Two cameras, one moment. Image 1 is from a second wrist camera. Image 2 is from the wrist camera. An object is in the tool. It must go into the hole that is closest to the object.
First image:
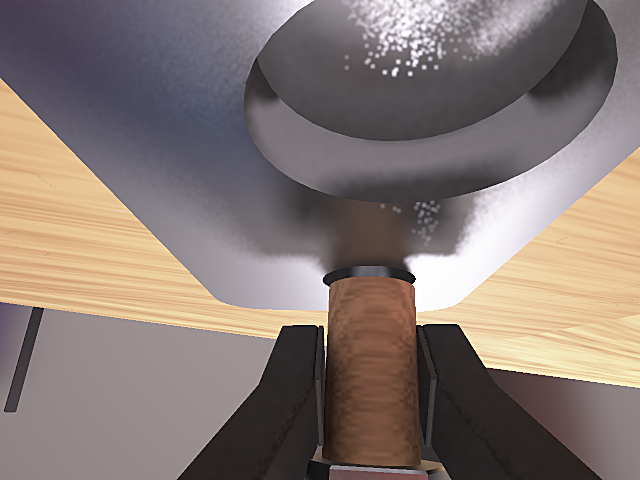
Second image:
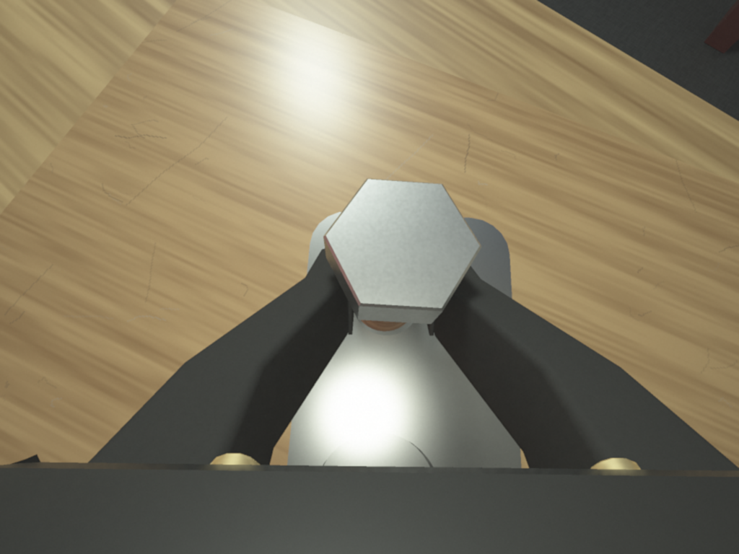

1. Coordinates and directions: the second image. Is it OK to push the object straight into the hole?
Yes. It's lined up and straight, so guide it straight in.
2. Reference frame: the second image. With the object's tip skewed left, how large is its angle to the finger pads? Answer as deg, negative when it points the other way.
3
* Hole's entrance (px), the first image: (368, 280)
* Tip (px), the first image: (371, 289)
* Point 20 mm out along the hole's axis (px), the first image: (370, 374)
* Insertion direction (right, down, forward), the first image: [0.02, -0.92, 0.38]
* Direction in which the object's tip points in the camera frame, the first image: [0.05, -0.92, 0.38]
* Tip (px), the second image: (384, 300)
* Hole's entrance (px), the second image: (386, 302)
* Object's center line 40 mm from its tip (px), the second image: (399, 252)
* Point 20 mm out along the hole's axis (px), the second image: (390, 282)
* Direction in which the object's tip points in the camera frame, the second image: [-0.05, 0.31, 0.95]
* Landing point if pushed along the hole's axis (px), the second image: (384, 302)
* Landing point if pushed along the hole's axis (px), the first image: (371, 280)
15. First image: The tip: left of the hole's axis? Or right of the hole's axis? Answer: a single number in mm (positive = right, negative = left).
1
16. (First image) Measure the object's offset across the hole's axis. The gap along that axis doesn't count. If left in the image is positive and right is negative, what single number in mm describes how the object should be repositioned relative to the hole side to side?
+1 mm
